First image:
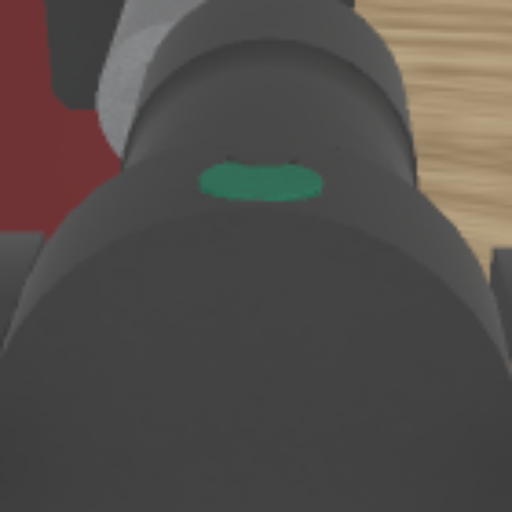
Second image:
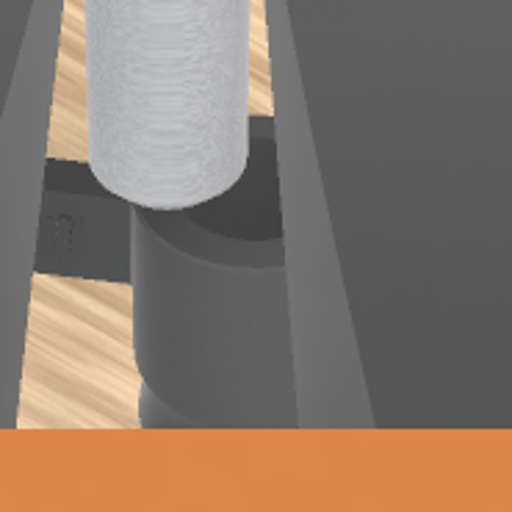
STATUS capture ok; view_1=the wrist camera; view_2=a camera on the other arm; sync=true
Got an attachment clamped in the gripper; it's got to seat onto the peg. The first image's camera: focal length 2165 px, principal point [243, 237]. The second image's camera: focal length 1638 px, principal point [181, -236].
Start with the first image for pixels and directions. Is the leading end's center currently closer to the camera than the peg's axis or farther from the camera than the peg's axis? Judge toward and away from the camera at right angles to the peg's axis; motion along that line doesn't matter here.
closer
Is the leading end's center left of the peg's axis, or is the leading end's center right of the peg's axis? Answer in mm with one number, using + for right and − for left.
7.2
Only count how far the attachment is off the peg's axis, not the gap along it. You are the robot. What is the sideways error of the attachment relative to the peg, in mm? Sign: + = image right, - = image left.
+7.2 mm
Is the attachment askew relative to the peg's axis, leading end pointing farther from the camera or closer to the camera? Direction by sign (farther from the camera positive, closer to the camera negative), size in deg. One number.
0.6
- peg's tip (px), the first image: [180, 110]
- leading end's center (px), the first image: [272, 115]
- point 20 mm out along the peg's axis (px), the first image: [164, 191]
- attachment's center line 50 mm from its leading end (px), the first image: [258, 359]
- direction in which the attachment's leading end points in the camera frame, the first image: [0.03, -0.33, 0.94]
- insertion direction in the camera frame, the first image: [0.03, -0.34, 0.94]
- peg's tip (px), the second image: [168, 172]
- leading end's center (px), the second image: [252, 186]
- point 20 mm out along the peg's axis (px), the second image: [168, 348]
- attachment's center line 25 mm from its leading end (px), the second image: [247, 403]
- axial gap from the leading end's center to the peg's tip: 1.3 mm
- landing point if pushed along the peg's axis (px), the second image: [252, 174]
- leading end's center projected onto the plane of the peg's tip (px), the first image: [273, 110]
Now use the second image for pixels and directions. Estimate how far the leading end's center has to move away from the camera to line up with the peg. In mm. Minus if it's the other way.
0.1
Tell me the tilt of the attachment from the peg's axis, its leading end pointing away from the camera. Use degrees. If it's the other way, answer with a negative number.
0.6
